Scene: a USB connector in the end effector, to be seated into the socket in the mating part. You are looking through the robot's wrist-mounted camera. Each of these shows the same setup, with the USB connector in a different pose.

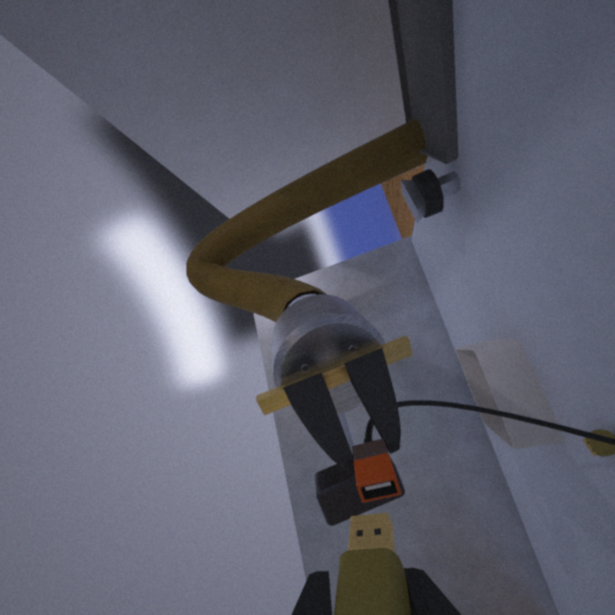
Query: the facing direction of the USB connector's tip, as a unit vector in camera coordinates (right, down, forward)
[0.24, -0.14, 0.96]

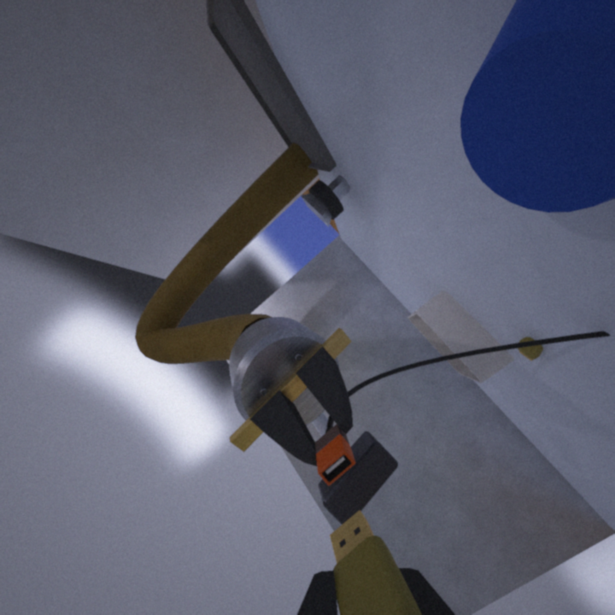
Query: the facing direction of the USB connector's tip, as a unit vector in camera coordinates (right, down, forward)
[-0.12, 0.08, 0.99]

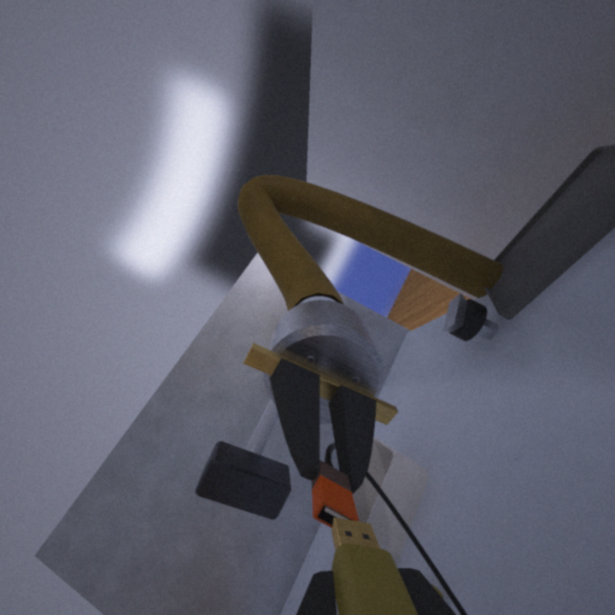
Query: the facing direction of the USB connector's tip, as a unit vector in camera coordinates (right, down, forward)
[-0.07, 0.08, 0.99]

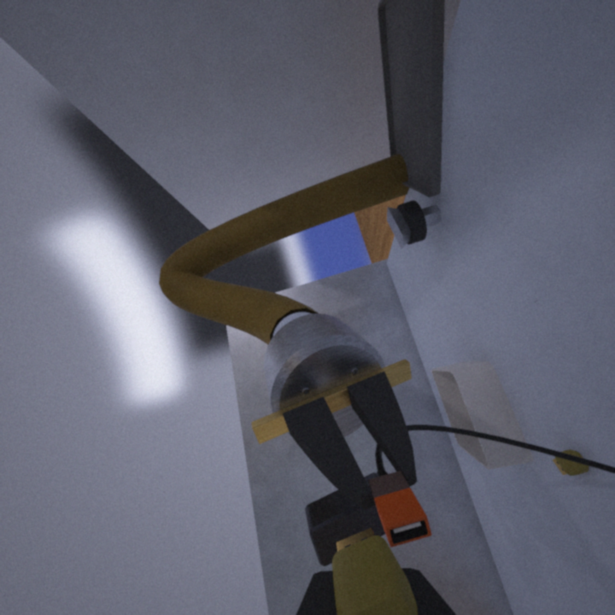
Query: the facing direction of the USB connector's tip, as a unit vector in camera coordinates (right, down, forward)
[0.03, 0.41, 0.91]

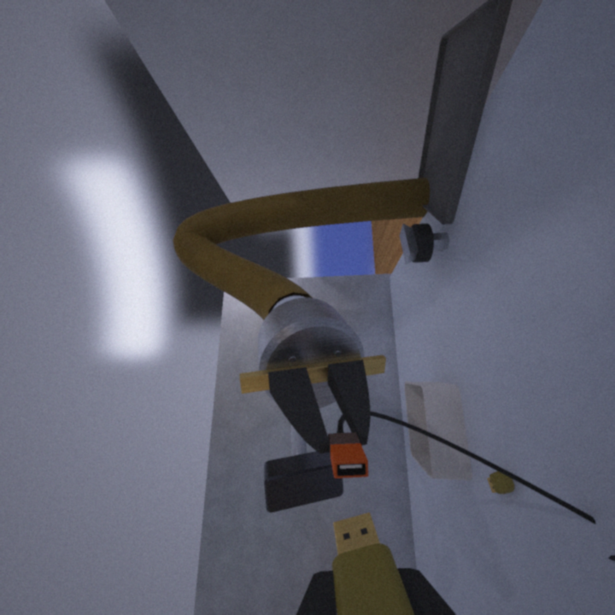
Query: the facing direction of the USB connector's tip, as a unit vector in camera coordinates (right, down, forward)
[-0.03, -0.02, 1.00]
